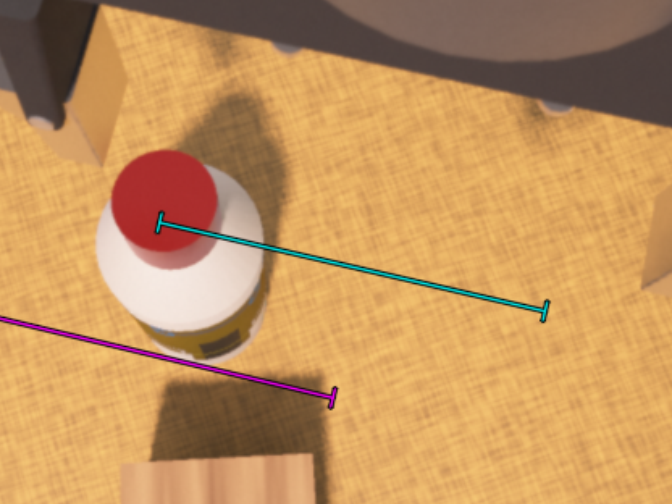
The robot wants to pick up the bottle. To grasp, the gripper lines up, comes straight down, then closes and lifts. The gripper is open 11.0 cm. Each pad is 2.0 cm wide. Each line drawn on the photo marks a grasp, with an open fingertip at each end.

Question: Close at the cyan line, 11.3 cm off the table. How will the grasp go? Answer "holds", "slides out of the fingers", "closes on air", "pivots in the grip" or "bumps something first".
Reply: bumps something first
